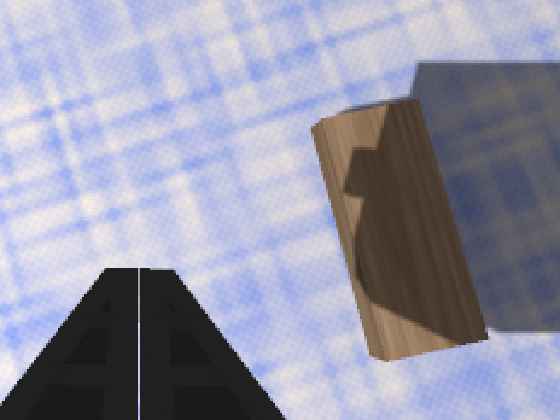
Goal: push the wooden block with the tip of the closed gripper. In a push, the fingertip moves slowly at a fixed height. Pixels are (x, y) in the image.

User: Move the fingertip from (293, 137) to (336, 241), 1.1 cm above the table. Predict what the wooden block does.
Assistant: It slides along with almost no turn.
